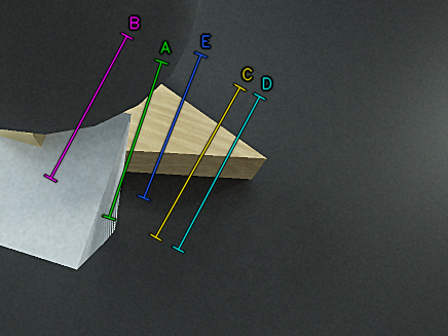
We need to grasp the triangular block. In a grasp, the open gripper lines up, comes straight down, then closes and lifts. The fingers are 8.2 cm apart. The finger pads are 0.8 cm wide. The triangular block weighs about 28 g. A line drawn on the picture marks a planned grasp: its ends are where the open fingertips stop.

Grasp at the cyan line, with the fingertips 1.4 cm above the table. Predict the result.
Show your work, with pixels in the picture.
Open fingertips: (178, 249) and (259, 96)
Way in: clear.
The fingers overlap it by 1.4 cm from their tips.
Width at the pads: 1.1 cm
Once gripped, the pads press on it about 20° from head-on.
Weight: about 28 g
Center of mass: (158, 133), 3.3 cm horizontally from the middle of where it's gripped
The pads can hold that.
Answer: It's held firmly, and lifts cleanly.
